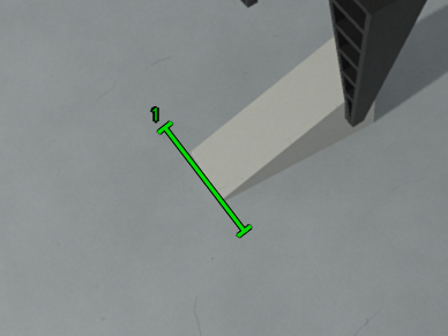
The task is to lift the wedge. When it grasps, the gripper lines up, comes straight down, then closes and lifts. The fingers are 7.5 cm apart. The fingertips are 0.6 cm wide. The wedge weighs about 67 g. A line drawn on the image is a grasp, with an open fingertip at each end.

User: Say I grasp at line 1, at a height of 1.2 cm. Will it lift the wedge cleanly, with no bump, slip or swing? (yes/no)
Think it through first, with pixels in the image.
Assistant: Open fingertips: [164, 127] and [244, 231]
Way in: clear.
Between the pads: nothing. They close 0.9 cm short of it.
Answer: no
